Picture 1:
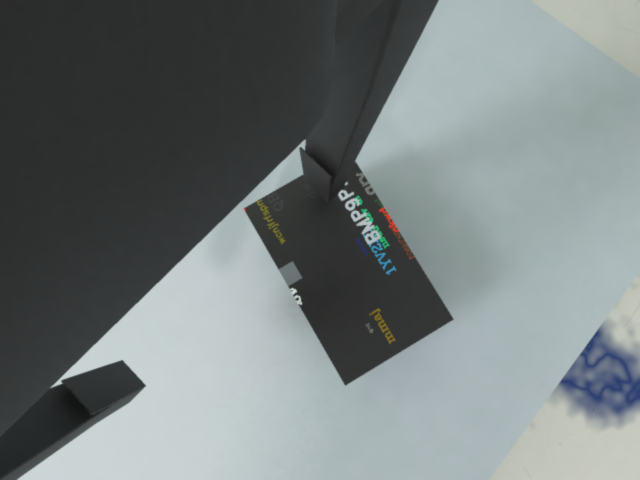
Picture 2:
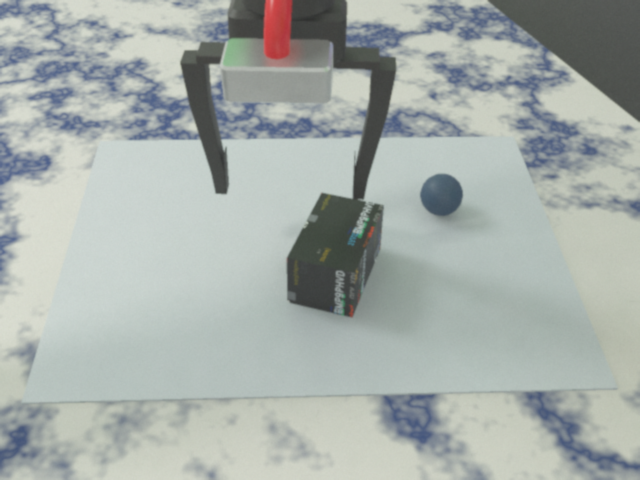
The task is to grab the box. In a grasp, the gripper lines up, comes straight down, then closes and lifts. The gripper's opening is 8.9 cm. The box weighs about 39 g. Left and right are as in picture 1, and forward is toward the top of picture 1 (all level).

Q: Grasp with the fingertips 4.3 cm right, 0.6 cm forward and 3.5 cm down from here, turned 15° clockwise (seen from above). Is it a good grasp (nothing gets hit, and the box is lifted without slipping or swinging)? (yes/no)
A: yes
